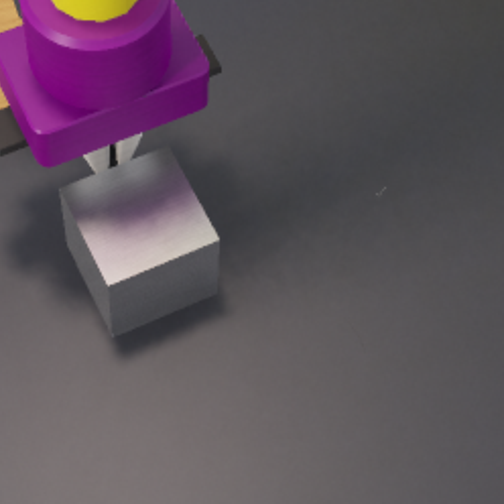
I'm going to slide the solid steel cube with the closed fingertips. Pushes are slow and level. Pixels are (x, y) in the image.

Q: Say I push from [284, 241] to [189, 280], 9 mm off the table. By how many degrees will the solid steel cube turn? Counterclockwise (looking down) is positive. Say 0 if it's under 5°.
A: -22
